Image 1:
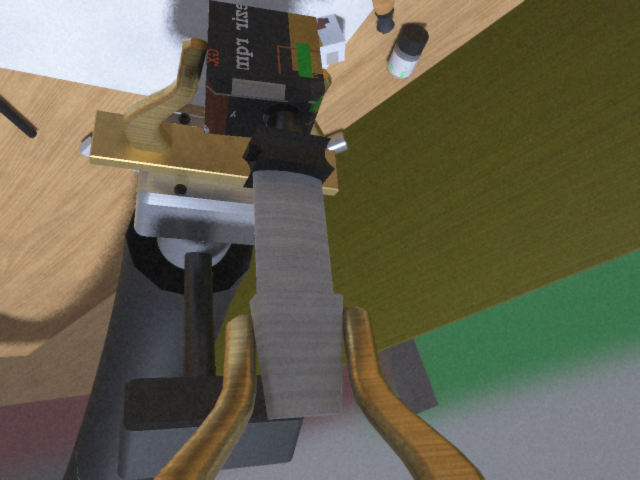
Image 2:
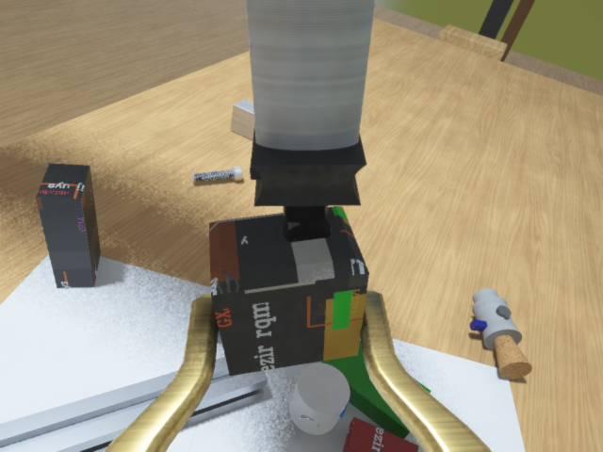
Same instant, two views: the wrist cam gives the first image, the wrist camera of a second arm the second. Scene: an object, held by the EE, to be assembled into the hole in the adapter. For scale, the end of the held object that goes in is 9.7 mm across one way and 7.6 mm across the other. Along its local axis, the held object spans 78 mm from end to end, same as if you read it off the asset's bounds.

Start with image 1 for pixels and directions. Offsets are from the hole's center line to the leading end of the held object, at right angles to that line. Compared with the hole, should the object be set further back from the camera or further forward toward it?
Further back
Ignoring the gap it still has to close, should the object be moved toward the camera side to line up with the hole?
No
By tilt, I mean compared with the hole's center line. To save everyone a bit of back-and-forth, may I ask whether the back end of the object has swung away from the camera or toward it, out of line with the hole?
Away
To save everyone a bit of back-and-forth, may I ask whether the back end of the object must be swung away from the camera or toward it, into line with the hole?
Toward
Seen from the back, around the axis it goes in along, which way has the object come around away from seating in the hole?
Clockwise
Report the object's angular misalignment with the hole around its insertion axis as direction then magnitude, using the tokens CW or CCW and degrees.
CW 9
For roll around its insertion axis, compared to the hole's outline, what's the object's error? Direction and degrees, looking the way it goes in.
Clockwise 9°
